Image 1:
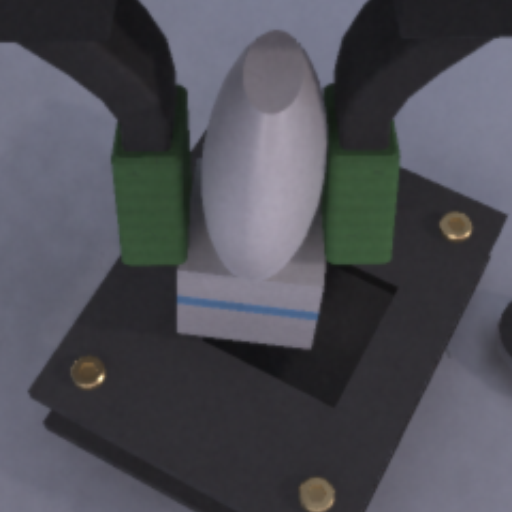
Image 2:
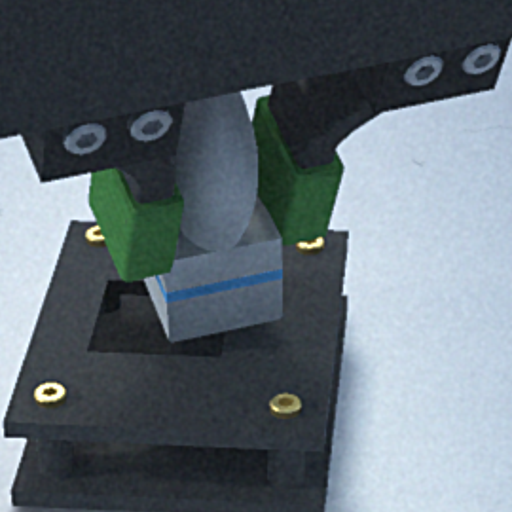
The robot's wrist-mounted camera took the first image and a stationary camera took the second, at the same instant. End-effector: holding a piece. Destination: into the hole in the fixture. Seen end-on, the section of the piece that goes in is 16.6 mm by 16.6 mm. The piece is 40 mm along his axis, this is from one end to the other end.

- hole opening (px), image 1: (301, 313)
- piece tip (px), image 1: (250, 287)
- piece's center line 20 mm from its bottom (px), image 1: (260, 193)
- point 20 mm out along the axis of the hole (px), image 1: (309, 239)
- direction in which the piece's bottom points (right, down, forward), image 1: [-0.05, 0.59, 0.80]
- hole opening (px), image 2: (162, 317)
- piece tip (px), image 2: (210, 296)
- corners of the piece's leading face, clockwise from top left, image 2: (143, 273), (247, 252), (279, 319), (171, 342)
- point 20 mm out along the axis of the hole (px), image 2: (156, 196)
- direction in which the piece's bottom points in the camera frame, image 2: [0.01, 0.74, 0.68]
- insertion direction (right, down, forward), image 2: [0.01, 0.82, 0.58]
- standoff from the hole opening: 3.1 mm
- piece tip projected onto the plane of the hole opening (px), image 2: (211, 314)
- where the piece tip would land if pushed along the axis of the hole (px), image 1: (250, 298)

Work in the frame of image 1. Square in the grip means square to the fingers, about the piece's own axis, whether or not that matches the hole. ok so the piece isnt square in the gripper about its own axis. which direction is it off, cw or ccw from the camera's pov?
cw

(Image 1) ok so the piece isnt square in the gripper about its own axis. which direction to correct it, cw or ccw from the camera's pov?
ccw

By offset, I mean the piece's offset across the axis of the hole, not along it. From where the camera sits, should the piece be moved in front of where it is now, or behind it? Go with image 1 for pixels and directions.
in front

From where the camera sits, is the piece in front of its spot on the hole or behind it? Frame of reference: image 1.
behind

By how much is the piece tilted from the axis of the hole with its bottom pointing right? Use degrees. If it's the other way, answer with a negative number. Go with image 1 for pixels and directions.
-3

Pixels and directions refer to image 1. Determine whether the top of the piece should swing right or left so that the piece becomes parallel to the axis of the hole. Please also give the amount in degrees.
3° left

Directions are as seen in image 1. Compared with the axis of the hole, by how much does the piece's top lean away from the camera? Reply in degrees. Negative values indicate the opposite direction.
7

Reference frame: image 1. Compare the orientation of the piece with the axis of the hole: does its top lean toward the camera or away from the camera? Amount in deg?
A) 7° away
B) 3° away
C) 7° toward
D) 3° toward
A

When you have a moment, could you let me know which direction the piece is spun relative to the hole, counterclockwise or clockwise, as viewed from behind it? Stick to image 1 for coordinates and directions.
Counterclockwise

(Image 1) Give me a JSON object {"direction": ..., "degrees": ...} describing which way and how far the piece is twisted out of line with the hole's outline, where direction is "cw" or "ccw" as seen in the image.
{"direction": "ccw", "degrees": 22}

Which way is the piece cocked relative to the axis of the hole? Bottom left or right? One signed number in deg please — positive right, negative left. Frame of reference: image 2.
1

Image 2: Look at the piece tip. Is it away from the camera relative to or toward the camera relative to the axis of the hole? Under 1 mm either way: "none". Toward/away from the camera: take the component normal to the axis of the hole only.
none
